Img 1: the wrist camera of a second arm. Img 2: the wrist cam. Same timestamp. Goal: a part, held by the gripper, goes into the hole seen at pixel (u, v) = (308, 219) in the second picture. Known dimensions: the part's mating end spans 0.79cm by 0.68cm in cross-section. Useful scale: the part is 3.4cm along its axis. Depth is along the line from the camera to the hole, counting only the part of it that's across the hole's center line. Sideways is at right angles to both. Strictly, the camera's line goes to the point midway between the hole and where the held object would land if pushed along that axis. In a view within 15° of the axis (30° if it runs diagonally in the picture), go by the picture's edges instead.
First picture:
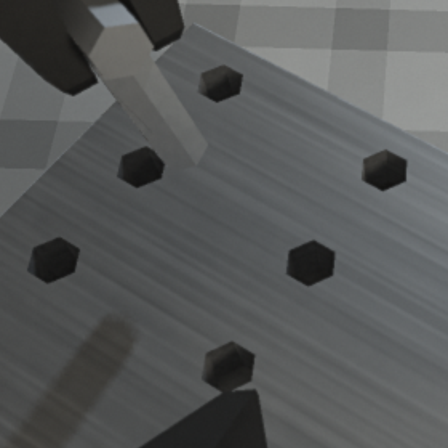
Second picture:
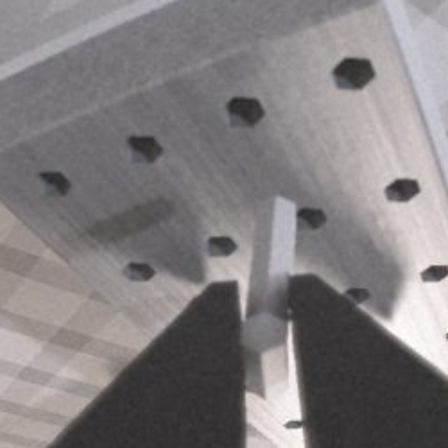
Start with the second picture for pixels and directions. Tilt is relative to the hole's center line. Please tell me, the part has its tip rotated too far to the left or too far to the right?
Too far to the right.

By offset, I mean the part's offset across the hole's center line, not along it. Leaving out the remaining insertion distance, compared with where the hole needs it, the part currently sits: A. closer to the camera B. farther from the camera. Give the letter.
A

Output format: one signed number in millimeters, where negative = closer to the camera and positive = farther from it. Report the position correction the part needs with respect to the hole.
21

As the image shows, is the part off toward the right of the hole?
No

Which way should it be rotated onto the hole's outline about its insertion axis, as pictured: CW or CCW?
CCW

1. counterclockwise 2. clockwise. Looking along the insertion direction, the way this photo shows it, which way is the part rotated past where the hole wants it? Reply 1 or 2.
2

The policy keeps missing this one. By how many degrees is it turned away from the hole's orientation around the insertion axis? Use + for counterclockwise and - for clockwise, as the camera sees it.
-19°

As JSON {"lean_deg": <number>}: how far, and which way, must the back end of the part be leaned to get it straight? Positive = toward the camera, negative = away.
{"lean_deg": -5}

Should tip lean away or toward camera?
toward

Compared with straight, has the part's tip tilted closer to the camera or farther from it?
Farther from the camera.
